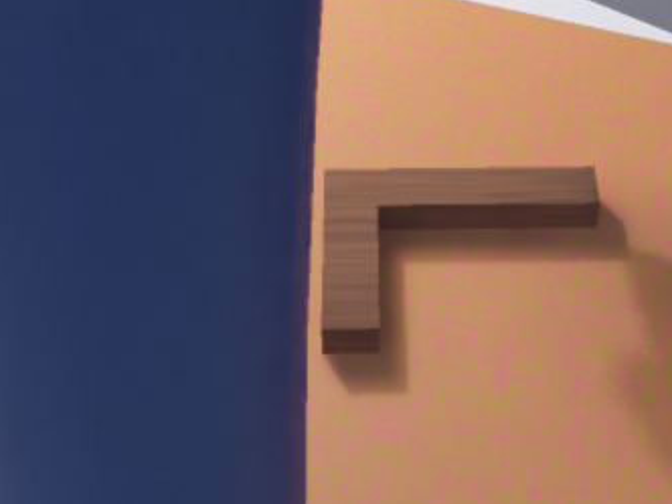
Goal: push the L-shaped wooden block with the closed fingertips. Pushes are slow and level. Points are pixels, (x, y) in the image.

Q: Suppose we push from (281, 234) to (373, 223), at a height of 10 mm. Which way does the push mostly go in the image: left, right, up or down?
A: right

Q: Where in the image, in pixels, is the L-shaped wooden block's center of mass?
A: (421, 226)

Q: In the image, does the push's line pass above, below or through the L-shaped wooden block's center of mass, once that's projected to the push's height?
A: Through it

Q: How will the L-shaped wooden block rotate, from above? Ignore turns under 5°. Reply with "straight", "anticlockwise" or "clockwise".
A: straight
